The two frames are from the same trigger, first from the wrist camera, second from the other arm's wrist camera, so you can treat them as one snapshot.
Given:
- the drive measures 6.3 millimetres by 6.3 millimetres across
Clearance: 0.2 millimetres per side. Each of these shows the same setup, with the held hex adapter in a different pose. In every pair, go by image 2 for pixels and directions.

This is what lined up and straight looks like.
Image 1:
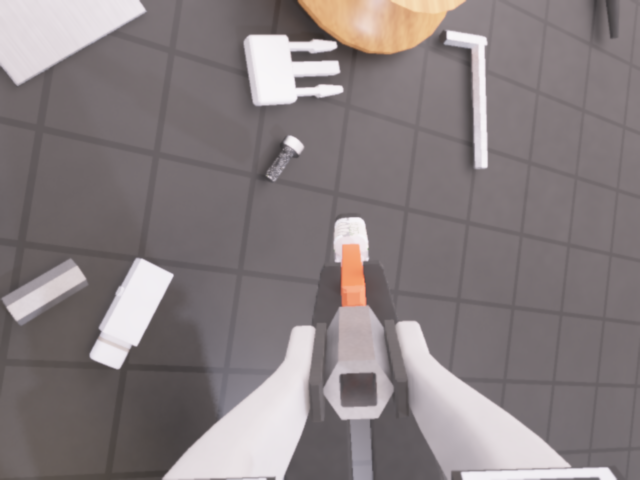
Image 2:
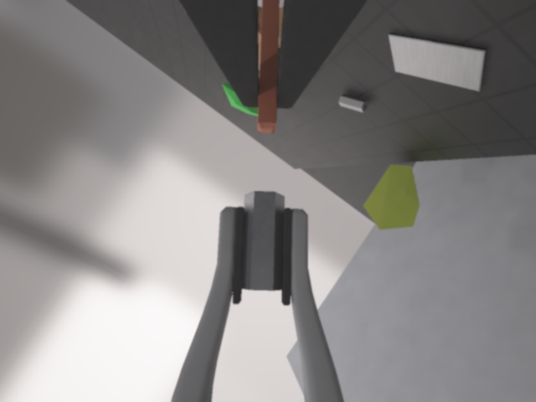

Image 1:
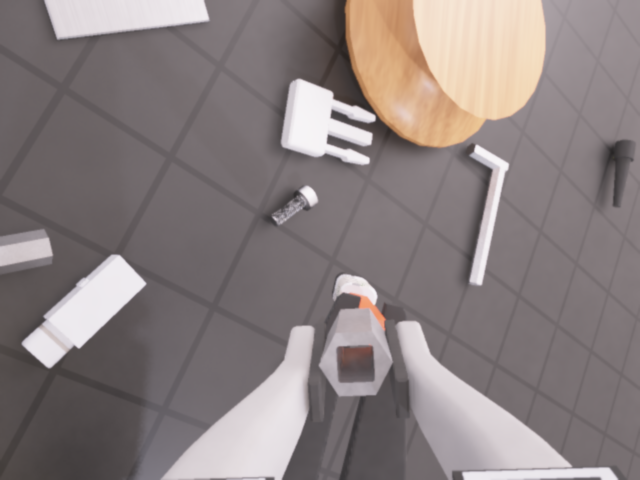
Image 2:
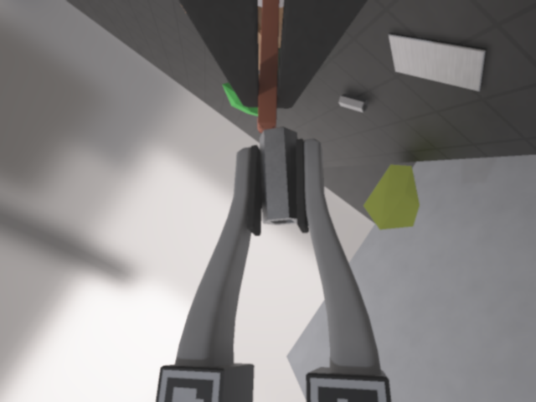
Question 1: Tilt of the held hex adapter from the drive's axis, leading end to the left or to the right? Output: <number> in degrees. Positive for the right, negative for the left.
-4

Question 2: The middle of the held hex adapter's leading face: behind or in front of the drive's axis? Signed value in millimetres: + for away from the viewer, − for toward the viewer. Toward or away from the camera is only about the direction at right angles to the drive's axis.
-1

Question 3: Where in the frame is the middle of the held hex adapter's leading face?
(277, 134)

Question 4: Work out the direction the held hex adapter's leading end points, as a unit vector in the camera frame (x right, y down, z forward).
[-0.04, -0.97, 0.22]

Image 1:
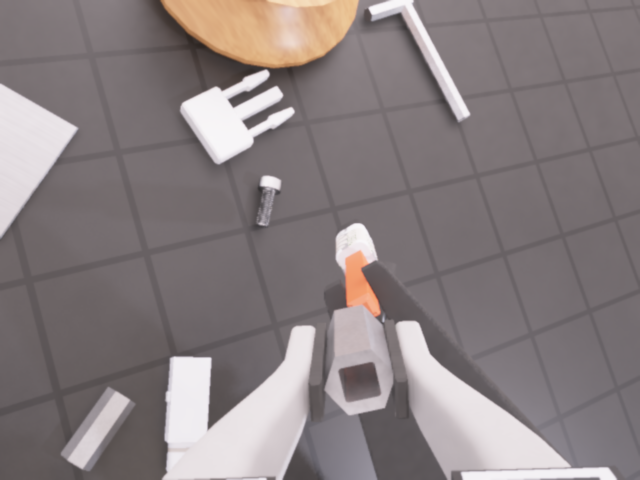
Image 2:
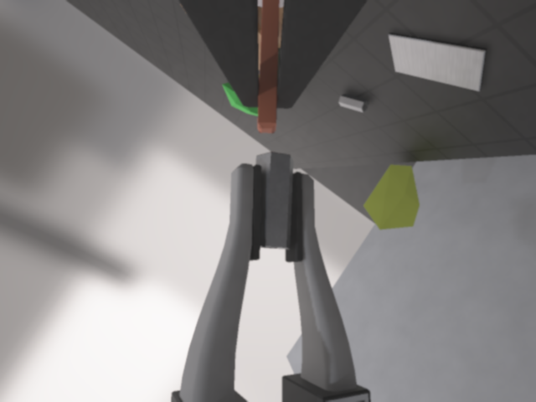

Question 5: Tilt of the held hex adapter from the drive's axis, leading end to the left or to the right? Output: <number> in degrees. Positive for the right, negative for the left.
2

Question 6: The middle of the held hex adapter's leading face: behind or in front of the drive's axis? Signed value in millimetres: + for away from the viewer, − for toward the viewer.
0

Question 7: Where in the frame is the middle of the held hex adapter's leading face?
(275, 157)

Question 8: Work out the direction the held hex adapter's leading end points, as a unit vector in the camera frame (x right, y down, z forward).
[0.06, -0.98, 0.18]

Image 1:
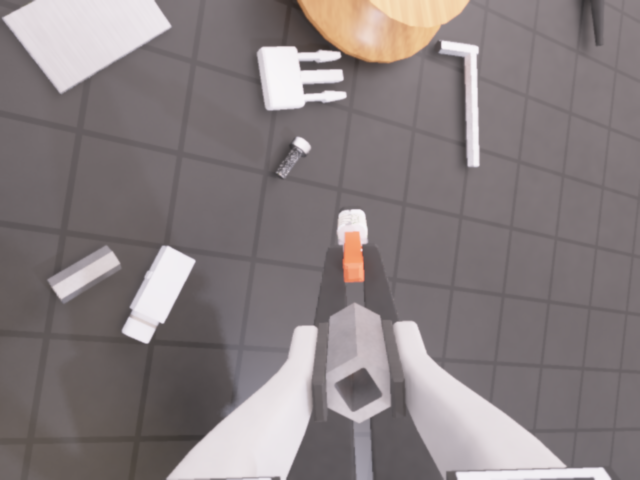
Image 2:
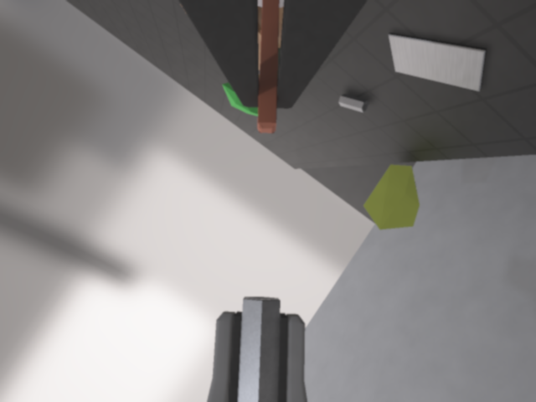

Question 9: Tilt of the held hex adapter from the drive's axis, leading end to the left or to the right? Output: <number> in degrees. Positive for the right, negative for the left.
0

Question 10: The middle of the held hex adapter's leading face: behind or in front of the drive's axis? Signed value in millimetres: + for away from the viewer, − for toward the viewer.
2

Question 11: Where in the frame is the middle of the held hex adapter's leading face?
(261, 297)

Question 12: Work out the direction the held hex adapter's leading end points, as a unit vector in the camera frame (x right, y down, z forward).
[0.04, -0.98, 0.20]

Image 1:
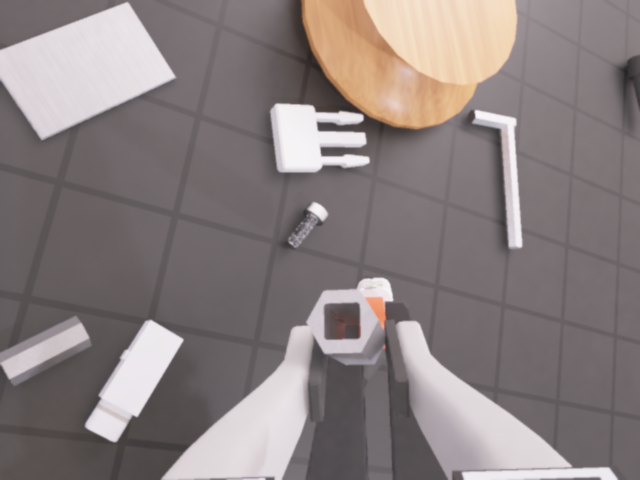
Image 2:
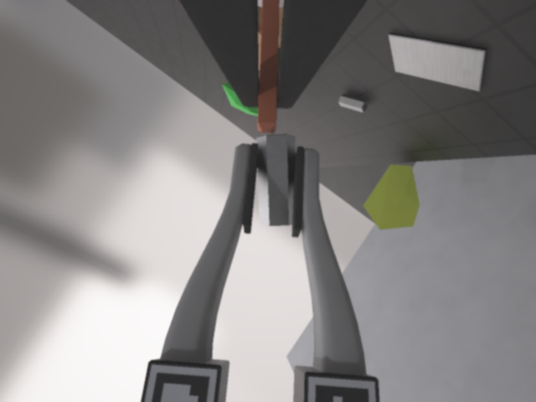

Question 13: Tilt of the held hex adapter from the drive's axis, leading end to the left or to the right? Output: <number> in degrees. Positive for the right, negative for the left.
-4

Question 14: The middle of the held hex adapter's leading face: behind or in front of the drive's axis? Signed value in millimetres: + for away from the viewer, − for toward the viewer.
0

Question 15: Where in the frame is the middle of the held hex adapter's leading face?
(275, 136)

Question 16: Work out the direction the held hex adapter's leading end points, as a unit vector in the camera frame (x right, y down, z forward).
[-0.03, -0.99, -0.10]
